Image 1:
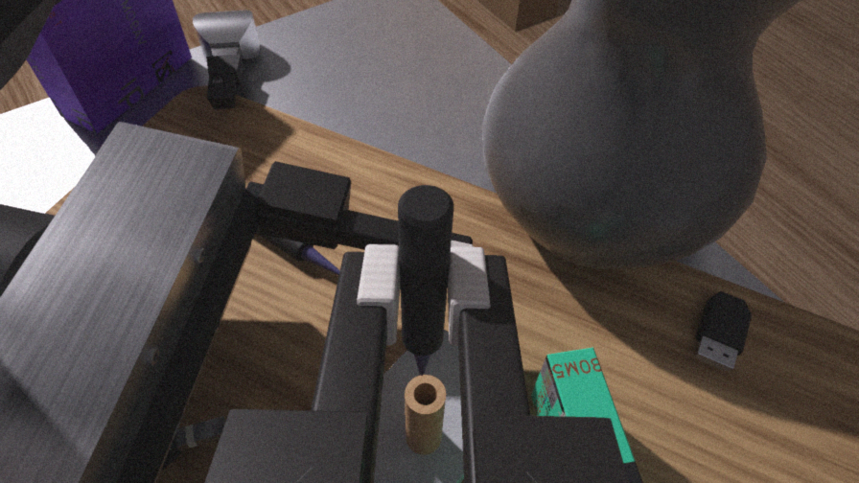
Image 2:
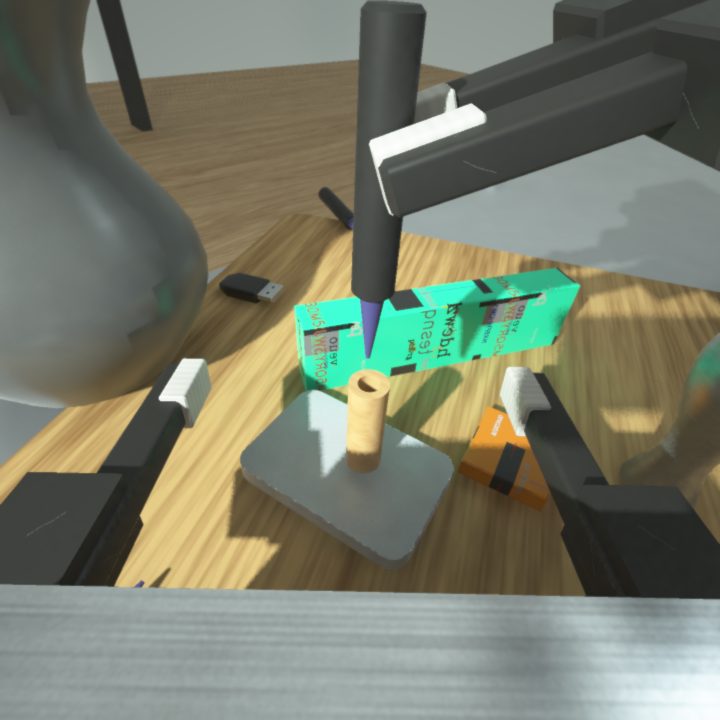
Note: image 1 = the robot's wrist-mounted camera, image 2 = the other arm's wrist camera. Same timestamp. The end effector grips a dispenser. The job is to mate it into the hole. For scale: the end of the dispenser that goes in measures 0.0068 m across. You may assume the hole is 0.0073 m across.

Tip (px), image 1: [421, 373]
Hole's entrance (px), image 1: [425, 394]
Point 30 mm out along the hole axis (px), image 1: [427, 350]
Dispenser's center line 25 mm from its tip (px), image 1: [422, 333]
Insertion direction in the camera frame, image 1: [-0.02, 0.59, 0.81]
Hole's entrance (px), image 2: [369, 383]
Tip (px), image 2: [367, 357]
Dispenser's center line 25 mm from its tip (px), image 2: [373, 281]
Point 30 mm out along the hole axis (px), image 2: [375, 302]
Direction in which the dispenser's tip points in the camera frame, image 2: [-0.04, 0.74, 0.67]
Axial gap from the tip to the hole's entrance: 12 mm
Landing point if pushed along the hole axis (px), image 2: [365, 387]
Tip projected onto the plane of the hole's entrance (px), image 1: [421, 390]

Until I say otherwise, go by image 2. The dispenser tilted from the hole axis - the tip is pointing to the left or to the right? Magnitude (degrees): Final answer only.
0°

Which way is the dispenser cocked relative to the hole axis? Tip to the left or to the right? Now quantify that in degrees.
0°

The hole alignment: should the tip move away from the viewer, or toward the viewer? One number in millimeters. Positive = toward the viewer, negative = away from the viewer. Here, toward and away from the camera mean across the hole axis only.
-1

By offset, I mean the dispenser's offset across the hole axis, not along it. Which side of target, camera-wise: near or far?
Near.

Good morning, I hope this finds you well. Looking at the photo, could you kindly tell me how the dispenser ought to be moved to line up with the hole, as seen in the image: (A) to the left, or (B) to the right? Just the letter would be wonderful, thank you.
B

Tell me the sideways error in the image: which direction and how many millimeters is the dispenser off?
Left, 1 mm

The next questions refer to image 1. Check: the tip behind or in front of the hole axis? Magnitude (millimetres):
1 mm behind

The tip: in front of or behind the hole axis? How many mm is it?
1 mm behind

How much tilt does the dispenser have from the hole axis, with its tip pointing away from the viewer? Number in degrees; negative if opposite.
0
